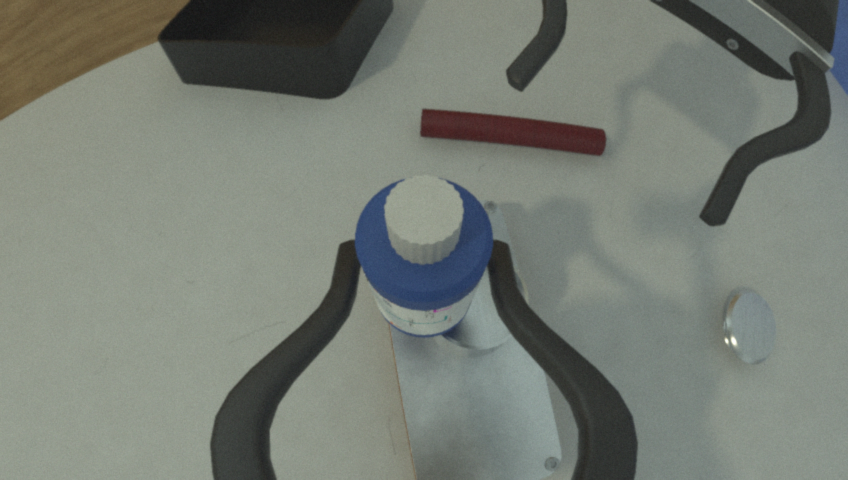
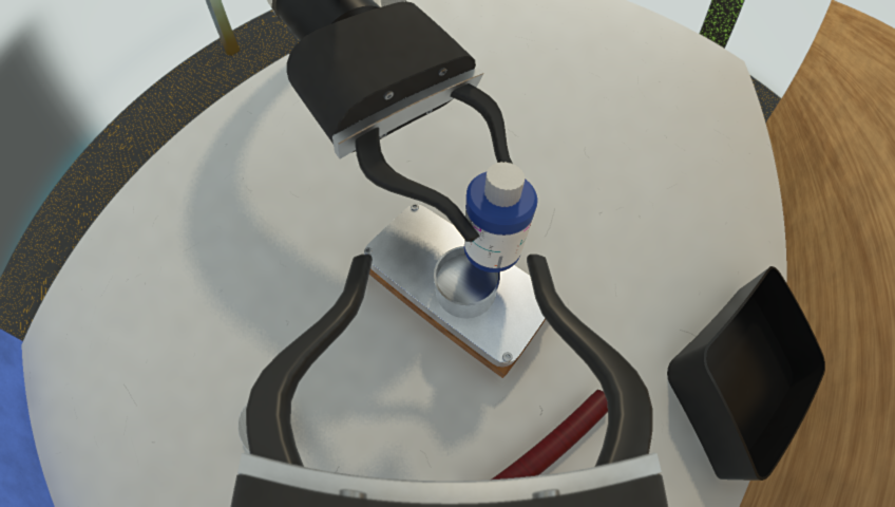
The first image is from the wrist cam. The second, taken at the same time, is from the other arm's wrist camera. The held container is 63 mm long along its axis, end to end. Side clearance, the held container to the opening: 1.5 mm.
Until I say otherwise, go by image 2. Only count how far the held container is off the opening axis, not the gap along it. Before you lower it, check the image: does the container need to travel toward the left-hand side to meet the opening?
Yes
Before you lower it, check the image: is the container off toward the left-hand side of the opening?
No
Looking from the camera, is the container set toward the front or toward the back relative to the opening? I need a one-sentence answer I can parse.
It is set toward the back.
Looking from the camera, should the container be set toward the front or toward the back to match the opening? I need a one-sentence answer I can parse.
It should be set toward the front.
